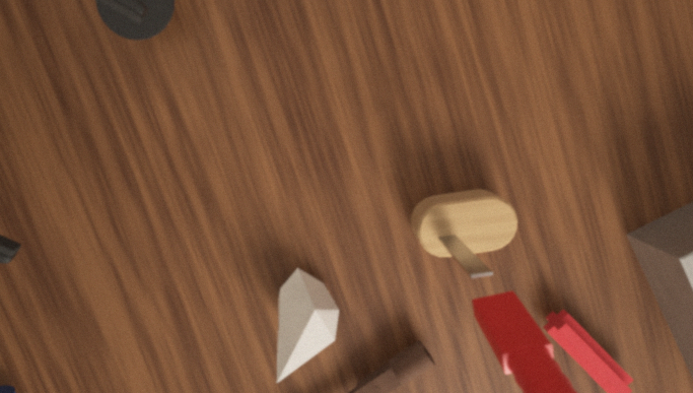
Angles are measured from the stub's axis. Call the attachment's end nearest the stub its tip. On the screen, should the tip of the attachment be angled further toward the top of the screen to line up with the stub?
No
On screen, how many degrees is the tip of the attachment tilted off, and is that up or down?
11.5°, up
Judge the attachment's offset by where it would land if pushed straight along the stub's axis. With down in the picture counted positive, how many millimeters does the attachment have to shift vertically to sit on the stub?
-3.9 mm
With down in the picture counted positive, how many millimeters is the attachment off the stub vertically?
3.9 mm
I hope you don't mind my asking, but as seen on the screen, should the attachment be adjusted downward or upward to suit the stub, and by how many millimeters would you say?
Upward, 3.9 mm
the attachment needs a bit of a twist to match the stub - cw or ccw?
cw
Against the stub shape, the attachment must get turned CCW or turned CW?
CW
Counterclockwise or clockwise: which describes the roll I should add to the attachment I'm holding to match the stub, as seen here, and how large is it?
Clockwise, 4.6°.
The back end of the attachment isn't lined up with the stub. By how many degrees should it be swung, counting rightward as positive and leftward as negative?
-2.1°
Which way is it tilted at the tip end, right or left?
left
